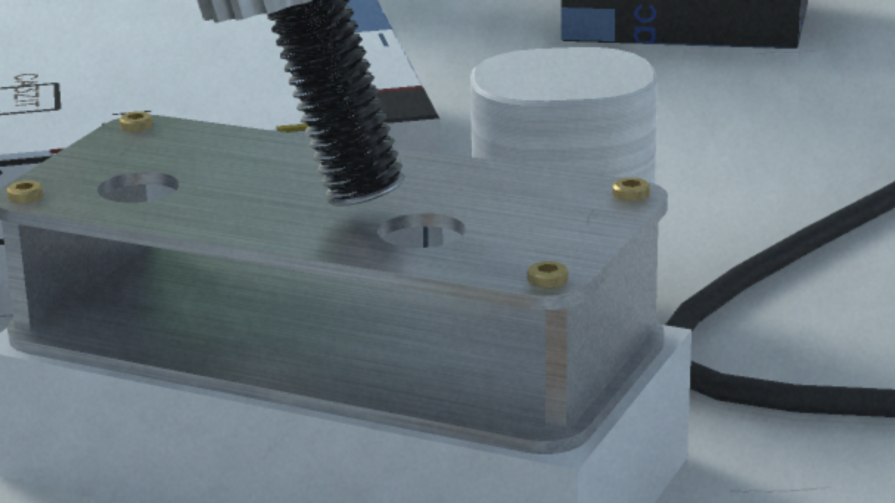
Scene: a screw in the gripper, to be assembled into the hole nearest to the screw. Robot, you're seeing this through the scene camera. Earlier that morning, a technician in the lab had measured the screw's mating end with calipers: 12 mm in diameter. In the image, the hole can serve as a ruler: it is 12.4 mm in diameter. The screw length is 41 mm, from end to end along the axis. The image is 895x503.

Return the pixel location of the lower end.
(366, 191)
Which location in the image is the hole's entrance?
(421, 230)
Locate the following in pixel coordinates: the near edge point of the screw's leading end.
(365, 202)
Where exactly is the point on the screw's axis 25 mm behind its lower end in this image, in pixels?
(313, 24)
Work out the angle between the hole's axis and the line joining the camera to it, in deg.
67°
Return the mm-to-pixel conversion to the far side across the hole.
2.8
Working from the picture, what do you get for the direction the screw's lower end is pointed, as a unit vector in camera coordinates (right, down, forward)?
[0.31, 0.90, 0.32]
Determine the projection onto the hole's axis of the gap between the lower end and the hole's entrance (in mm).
4 mm
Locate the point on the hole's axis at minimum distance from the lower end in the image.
(420, 204)
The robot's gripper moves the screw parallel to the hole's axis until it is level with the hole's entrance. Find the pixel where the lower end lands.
(367, 216)
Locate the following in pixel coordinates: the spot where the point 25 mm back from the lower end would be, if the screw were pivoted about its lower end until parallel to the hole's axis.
(359, 21)
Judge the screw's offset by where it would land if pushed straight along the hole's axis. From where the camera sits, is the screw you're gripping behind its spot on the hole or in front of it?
Behind
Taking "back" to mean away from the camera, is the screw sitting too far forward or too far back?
too far back
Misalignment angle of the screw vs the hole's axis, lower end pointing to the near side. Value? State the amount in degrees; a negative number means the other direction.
6
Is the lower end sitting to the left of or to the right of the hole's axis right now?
left
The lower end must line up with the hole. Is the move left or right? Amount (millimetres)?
right, 8 mm
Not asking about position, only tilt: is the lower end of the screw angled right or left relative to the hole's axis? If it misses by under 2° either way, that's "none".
right
